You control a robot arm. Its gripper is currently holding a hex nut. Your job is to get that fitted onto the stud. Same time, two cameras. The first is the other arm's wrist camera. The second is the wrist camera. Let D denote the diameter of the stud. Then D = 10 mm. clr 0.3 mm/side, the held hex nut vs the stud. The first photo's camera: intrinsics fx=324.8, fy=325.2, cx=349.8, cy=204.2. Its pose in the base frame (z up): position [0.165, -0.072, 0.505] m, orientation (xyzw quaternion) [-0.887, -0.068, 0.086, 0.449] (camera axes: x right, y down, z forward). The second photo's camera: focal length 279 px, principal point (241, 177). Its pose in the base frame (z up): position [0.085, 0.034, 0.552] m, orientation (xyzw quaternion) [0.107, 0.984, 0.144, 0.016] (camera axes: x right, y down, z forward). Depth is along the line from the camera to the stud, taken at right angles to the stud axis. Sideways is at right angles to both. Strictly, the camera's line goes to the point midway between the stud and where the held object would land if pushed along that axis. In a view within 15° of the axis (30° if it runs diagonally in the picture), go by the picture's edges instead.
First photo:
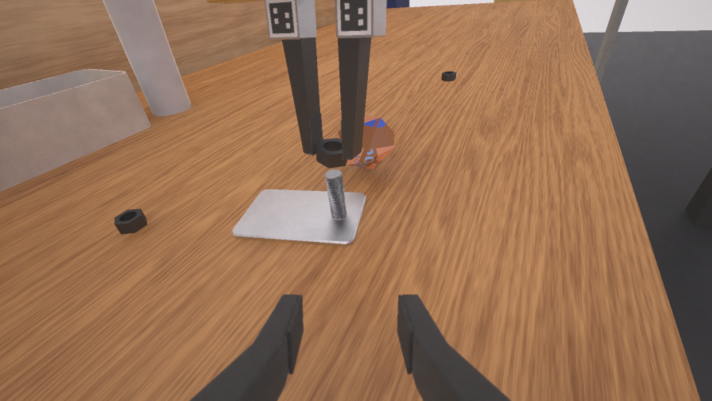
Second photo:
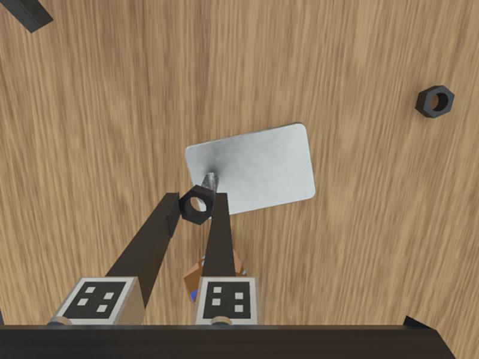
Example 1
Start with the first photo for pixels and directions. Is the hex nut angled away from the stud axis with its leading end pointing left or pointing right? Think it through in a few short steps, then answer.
Leading end at (332, 159)
10 mm back along its center line: (333, 143)
If it were straight, that would be at (330, 142)
The difference has a component of 2.6 px right
At about 1.89 px/mm, that's 2.6 / 1.89 = 1.4 mm
Its tail end leans asin(1.4 / 10) = 8° that way, so its leading end points left
So: Left
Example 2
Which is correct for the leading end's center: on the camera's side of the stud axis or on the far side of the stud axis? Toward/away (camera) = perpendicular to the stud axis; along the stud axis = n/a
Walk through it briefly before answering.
The first photo: leading end at (332, 159), stud at (333, 173)
The second photo: leading end at (200, 201), stud at (206, 196)
Let g be the gap along the axis, d the offset away from the first photo's camera, and s the offset to the right in the first photo
s ≈ 0.8 mm
In the first photo it looks 7.5 mm out along the axis: 0.87 g + 0.5 d = 7.5
In the second photo it looks -1.7 mm across the axis (right is positive): 0.77 d - 0.64 s = -1.7
Solving: g = 9.5 mm, d = -1.5 mm
So: Camera's side
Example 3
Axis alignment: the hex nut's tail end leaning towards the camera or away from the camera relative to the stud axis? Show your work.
If it were straight, the hex nut would be seen about 63° from end-on
It's seen about 57° from end-on
Its tail end leans 63 - 57 = 6° towards the camera, so its leading end points away from the camera
So: Towards
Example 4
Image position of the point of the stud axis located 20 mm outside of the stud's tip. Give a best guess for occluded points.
(328, 141)
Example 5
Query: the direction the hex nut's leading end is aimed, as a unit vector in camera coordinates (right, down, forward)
[-0.06, 0.76, 0.65]
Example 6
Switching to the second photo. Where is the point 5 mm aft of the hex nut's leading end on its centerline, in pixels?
(197, 205)
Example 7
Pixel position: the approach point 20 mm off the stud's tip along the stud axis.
(200, 211)
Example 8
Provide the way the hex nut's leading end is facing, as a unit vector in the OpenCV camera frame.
[0.17, -0.27, 0.95]
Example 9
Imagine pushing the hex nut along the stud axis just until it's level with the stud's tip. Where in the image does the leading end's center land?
(203, 194)
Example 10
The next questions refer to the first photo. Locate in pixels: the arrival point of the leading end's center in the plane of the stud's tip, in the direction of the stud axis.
(334, 174)
